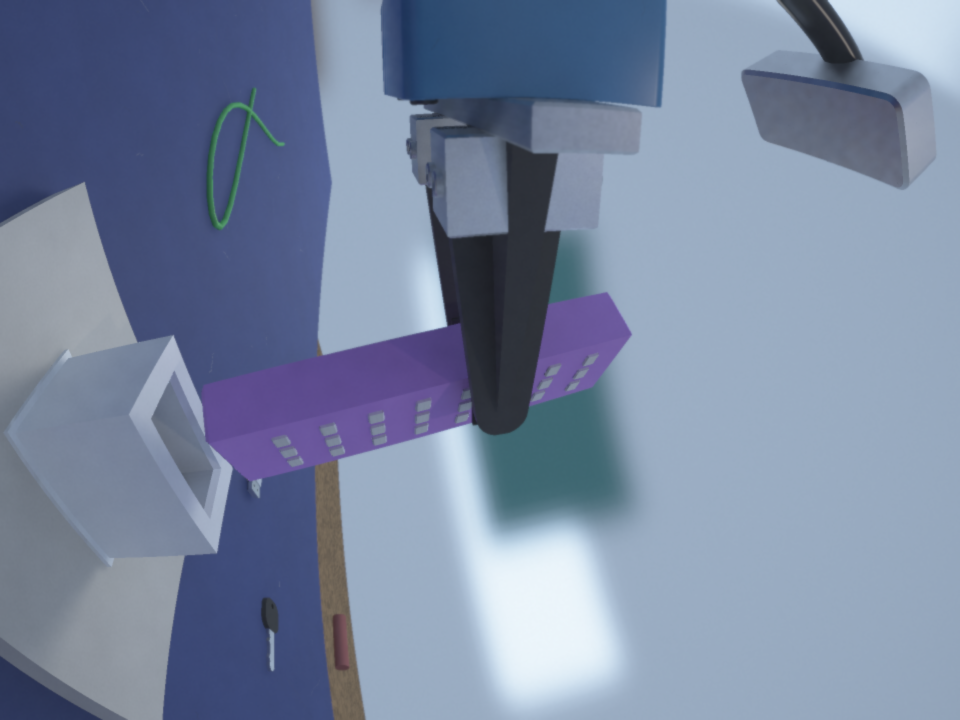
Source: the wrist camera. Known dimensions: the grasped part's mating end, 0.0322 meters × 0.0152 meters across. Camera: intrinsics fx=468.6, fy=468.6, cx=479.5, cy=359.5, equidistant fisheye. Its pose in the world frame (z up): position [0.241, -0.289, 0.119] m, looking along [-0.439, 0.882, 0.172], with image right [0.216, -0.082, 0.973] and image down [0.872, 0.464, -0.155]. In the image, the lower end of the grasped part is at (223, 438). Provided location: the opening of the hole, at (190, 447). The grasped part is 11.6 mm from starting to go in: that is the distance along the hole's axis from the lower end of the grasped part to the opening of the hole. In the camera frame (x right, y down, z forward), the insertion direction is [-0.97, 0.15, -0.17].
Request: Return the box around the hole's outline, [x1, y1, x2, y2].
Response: [155, 379, 218, 510]
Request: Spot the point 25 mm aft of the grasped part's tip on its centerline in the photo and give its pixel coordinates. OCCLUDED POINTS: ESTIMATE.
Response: (311, 416)
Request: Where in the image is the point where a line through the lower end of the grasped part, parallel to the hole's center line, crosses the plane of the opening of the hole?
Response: (186, 443)
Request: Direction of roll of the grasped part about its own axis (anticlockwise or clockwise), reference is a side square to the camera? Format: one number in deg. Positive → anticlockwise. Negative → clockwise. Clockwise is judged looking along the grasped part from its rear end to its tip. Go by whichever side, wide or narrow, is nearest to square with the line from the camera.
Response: -25
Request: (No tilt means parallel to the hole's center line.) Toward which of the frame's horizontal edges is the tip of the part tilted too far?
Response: Toward the bottom edge
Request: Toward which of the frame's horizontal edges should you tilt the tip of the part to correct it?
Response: Toward the top edge
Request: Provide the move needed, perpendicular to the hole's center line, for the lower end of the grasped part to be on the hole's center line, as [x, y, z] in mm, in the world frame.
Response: [0.3, 2.3, 0.0]
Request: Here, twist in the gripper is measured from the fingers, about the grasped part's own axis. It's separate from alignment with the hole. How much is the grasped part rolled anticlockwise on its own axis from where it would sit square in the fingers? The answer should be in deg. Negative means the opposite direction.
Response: 28
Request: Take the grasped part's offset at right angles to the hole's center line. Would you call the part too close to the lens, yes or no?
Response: Yes
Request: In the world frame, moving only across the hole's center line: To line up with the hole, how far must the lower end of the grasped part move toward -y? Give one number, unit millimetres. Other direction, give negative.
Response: -2.3
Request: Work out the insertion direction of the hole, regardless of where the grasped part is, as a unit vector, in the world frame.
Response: [0.00, 0.00, -1.00]
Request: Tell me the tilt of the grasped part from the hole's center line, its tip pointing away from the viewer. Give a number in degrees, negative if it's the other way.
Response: -7
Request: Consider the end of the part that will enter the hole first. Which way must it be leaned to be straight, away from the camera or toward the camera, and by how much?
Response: Away from the camera, 7°
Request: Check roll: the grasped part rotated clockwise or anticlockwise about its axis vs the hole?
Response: Anticlockwise
